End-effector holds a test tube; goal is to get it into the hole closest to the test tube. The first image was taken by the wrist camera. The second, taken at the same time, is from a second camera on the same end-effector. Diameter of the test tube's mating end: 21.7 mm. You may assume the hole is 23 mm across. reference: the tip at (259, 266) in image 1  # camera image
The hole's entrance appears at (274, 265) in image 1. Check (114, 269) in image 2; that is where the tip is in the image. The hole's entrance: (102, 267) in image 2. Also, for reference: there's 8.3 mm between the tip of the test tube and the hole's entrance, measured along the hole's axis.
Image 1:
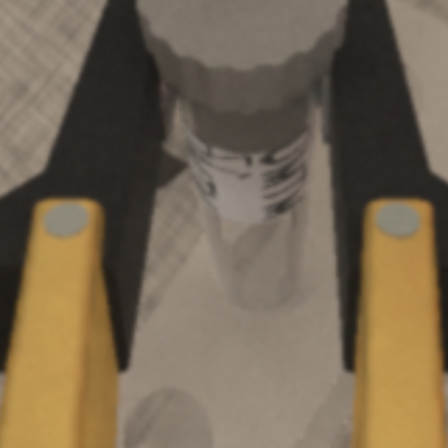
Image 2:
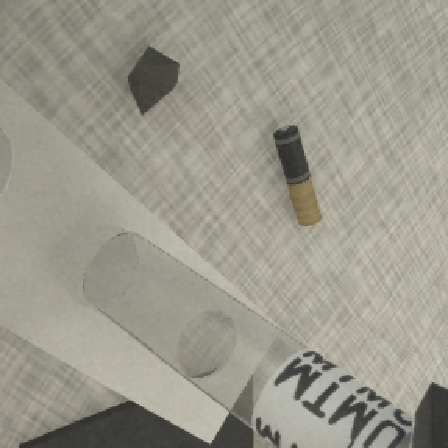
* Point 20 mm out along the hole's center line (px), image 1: (249, 260)
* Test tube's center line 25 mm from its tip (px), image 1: (257, 229)
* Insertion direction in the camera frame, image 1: [0.27, 0.29, 0.92]
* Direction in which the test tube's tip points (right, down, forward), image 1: [0.00, 0.52, 0.85]
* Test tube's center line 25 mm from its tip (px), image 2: (178, 315)
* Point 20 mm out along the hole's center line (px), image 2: (137, 283)
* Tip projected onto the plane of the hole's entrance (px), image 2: (100, 262)
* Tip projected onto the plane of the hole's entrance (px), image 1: (269, 268)
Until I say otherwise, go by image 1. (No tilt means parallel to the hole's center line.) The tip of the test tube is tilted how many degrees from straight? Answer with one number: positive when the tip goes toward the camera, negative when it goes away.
-13°
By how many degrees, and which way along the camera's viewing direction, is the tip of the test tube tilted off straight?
13° away from the camera
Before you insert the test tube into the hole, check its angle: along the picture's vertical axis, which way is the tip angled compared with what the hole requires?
Down
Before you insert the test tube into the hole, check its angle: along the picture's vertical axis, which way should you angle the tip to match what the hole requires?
Up
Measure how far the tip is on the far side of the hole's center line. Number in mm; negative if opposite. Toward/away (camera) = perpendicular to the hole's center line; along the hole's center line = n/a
1.1
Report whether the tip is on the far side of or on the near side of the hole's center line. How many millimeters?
1.1 mm to the far side
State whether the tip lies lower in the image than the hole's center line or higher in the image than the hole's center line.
Lower
